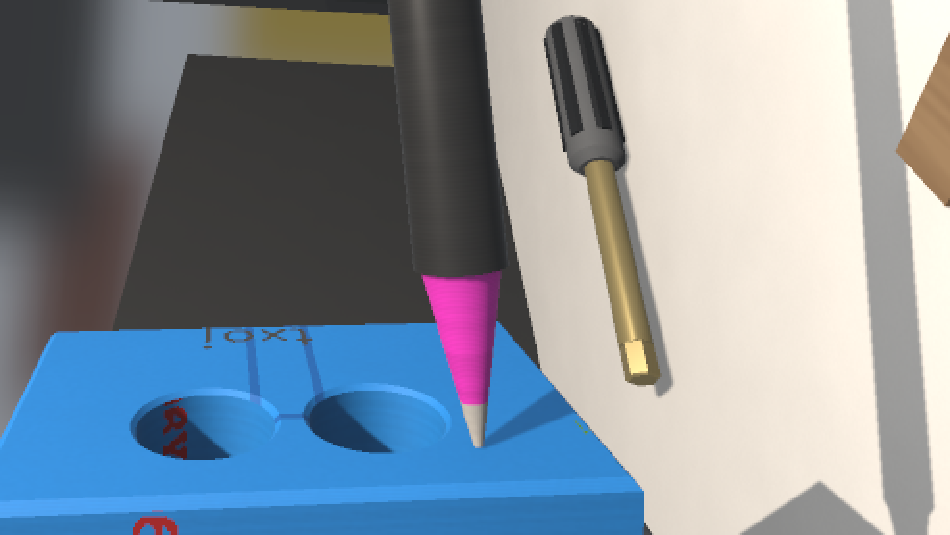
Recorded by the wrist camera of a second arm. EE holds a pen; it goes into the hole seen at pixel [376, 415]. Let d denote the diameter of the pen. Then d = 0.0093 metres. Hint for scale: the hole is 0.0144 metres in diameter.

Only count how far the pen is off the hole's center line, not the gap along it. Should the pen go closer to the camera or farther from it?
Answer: Farther
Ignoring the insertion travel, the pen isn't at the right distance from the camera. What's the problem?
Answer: It's too close to the camera.
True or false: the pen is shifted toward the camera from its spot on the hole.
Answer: True
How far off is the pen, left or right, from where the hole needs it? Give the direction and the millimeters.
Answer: 10 mm right
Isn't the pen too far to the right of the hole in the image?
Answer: Yes
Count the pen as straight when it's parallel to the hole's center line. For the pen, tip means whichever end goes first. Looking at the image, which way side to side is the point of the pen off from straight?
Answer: Right
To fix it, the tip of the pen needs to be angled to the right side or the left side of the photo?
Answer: It needs to be angled to the left side.
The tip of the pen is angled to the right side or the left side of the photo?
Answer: It is angled to the right side.
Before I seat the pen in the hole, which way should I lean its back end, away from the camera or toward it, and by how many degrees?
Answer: Toward the camera, by 5 degrees.
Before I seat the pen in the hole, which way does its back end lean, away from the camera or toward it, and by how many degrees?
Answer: Away from the camera, by 5 degrees.
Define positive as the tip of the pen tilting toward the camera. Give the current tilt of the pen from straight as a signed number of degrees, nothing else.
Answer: 5
